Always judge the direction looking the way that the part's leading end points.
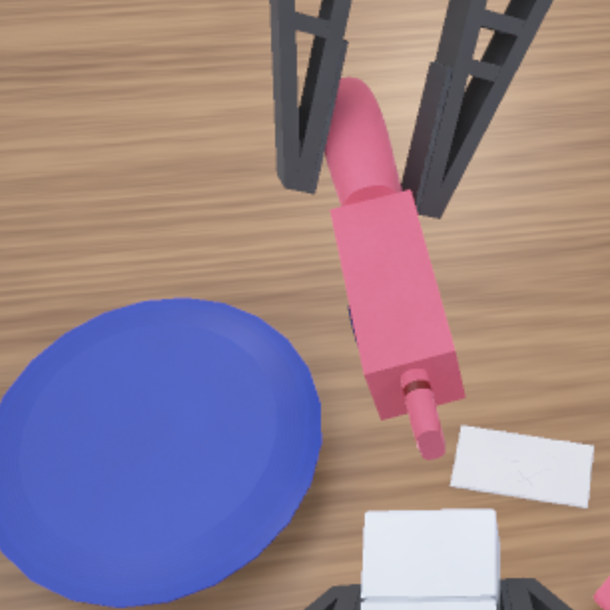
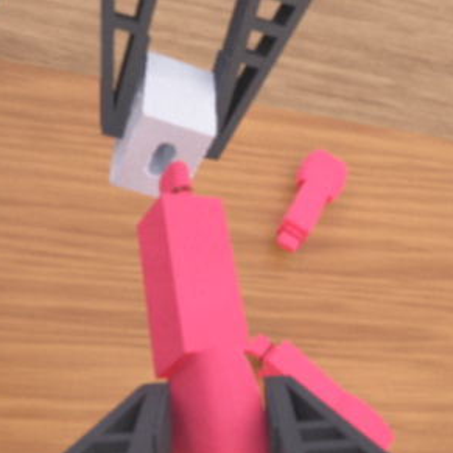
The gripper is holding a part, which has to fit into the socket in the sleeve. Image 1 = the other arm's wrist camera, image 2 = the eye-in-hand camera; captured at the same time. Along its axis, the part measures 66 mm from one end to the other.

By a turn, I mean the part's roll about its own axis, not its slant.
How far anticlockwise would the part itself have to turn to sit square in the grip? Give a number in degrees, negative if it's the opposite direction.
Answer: 28

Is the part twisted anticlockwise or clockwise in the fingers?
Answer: Clockwise
